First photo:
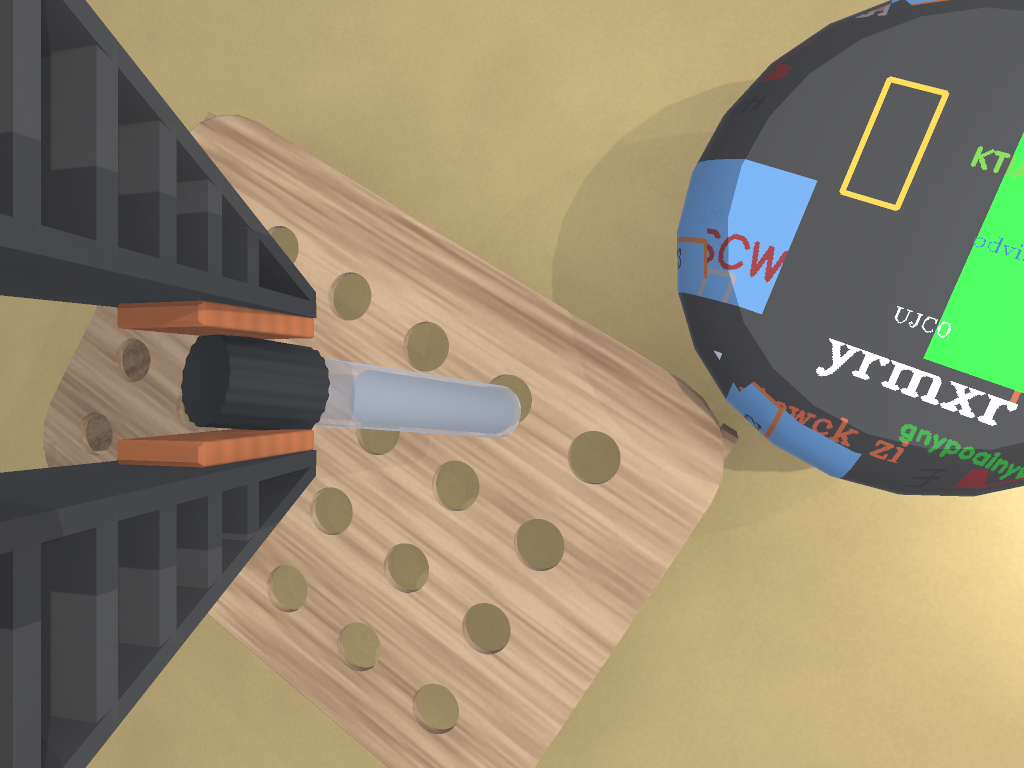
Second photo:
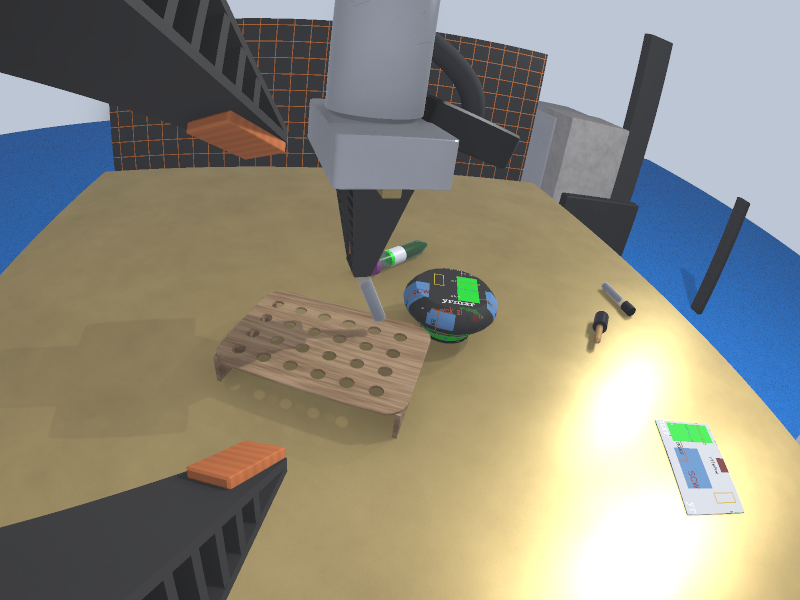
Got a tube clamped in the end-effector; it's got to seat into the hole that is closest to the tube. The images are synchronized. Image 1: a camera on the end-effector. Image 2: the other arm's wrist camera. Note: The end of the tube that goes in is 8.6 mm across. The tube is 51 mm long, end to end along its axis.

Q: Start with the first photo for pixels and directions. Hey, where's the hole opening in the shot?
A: (506, 400)
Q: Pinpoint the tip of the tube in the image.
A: (502, 412)
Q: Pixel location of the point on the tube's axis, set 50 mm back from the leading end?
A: (214, 379)
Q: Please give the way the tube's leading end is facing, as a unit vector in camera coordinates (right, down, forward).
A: [0.64, 0.10, 0.77]
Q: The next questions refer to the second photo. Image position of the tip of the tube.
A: (380, 318)
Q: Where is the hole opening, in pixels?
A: (374, 330)
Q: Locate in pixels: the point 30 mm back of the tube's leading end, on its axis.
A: (365, 282)
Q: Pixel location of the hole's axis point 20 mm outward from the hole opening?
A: (377, 306)
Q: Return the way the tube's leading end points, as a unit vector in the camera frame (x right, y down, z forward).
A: [0.29, 0.79, 0.54]
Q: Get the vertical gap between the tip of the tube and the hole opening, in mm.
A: 10.8 mm
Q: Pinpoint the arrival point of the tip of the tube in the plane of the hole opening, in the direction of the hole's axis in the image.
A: (378, 331)
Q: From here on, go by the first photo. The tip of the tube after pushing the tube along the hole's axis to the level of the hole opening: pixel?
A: (520, 409)
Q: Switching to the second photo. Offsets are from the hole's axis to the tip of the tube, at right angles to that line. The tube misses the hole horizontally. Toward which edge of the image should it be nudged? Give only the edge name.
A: left
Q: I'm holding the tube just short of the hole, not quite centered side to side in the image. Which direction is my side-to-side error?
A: Rightward.
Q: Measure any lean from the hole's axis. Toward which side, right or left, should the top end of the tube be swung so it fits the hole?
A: right
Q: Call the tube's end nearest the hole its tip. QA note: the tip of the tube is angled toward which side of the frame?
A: Right
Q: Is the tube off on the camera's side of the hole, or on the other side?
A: the camera's side
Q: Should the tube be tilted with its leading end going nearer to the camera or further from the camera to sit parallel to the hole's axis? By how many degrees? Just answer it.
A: nearer, 1.9 deg
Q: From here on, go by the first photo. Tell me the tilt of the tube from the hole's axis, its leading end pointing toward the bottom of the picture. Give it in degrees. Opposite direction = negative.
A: 8.2
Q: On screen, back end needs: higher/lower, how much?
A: Lower, 8.2°
